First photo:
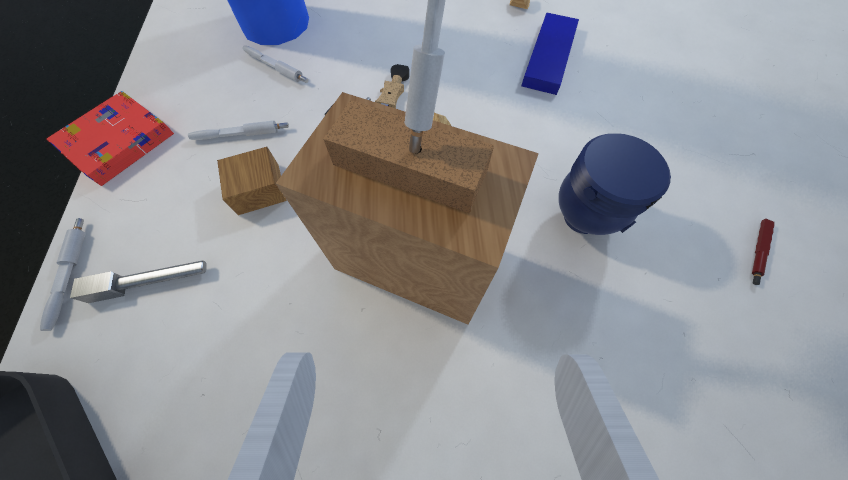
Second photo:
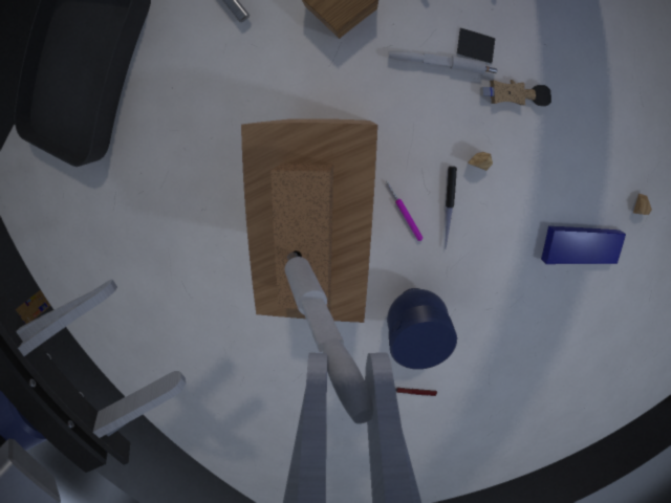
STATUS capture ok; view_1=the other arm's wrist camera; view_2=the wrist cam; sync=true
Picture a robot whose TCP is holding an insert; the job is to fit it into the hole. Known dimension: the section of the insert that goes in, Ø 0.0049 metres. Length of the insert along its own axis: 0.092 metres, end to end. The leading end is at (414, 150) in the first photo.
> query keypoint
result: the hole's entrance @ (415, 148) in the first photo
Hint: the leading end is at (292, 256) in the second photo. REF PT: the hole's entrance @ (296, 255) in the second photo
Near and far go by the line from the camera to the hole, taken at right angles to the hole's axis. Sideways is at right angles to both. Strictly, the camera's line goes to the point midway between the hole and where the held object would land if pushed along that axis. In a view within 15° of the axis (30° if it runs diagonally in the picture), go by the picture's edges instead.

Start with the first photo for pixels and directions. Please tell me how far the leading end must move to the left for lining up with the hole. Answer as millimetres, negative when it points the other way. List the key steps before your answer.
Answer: Leading end at (414, 150), hole at (415, 148)
Gap along the axis ≈ 1.0 mm
Pushed straight in, it lands at (414, 152)
Its miss has a component of 1.8 px to the left
Scale that way ≈ 2.3 px/mm
Offset = 1.8 / 2.3 = 0.8 mm
So: -0.8

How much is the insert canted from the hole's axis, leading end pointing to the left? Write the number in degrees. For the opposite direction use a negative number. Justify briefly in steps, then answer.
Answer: Leading end at (414, 150)
50 mm back along its center line: (434, 16)
If it were straight, that would be at (408, 39)
The difference has a component of 27.8 px to the right
At about 3.17 px/mm, that's 27.8 / 3.17 = 8.8 mm
Its tail end leans asin(8.8 / 50) = 10° that way, so its leading end points to the left
So: 10

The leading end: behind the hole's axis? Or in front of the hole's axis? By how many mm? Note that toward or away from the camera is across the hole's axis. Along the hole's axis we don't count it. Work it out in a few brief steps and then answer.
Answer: The first photo: leading end at (414, 150), hole at (415, 148)
The second photo: leading end at (292, 256), hole at (296, 255)
Let g be the gap along the axis, d the offset away from the first photo's camera, and s the offset to the right in the first photo
s ≈ -0.8 mm
In the first photo it looks -0.7 mm out along the axis: 0.65 g + 0.76 d = -0.7
In the second photo it looks 1.1 mm out along the axis: 0.47 g - 0.66 d + 0.59 s = 1.1
Solving: g = 0.9 mm, d = -1.7 mm
So: in front, 1.7 mm

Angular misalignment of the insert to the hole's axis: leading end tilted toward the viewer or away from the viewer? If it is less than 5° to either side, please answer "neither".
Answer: toward
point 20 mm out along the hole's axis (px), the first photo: (414, 114)
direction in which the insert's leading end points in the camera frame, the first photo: [-0.15, 0.70, 0.69]
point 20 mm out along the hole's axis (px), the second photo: (287, 276)
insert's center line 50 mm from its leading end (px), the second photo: (319, 319)
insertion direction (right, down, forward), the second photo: [0.08, -0.42, 0.91]
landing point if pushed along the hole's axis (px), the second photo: (292, 255)

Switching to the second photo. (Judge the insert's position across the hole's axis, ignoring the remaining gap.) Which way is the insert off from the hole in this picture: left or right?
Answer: left
